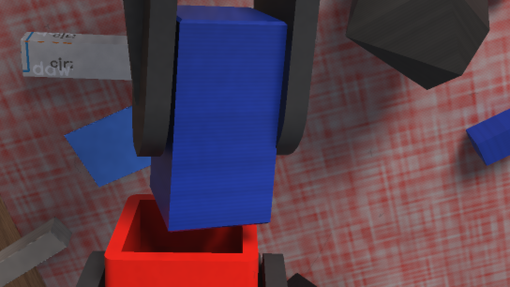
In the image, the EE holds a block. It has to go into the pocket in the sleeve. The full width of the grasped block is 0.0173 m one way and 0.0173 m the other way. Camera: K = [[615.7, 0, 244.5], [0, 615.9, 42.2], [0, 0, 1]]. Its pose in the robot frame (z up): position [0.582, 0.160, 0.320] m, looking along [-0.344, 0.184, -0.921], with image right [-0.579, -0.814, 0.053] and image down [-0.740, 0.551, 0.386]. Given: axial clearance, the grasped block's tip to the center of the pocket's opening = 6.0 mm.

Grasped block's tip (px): (206, 205)
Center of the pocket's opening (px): (187, 224)
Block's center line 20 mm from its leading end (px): (214, 95)
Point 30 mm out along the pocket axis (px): (187, 65)
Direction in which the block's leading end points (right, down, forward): [-0.07, 0.98, 0.18]
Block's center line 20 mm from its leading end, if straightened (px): (207, 95)
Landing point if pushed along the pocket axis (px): (206, 237)
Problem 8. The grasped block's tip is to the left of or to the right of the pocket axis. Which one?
Right
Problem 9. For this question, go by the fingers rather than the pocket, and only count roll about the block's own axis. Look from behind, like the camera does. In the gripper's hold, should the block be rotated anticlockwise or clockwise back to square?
It should be rotated clockwise by 4 degrees.
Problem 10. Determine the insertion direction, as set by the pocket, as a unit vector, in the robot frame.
[-0.78, 0.59, 0.22]
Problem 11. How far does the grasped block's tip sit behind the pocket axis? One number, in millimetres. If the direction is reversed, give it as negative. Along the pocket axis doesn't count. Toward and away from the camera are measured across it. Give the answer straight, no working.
-5
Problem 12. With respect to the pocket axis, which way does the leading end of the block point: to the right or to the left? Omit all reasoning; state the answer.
Left
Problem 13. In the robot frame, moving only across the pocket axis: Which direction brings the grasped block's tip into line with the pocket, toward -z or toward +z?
-z
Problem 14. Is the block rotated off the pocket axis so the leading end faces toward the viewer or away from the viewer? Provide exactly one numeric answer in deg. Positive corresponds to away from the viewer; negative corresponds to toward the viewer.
0
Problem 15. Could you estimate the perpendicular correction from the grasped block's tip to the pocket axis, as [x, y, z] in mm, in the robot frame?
[1.3, 3.6, -5.1]
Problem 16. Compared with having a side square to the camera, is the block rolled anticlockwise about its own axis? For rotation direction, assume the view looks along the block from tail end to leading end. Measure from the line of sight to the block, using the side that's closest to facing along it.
Yes
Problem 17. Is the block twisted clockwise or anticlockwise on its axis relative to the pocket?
Anticlockwise
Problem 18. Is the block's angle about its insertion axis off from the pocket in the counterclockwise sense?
Yes.
